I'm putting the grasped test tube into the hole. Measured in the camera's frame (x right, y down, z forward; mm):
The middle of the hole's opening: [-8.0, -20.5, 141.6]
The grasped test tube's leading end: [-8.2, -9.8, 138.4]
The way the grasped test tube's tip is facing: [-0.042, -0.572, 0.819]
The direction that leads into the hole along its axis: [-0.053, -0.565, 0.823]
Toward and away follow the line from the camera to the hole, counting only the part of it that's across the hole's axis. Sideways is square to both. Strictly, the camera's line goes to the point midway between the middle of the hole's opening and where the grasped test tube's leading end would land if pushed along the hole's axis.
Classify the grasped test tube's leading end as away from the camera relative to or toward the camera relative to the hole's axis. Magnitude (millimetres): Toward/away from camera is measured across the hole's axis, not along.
Away, 7.0 mm
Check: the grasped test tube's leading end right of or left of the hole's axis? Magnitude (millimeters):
Left, 0.5 mm
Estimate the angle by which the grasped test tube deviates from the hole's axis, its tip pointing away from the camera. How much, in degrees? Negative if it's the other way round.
-1
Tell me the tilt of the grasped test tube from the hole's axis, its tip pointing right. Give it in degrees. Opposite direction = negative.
+1
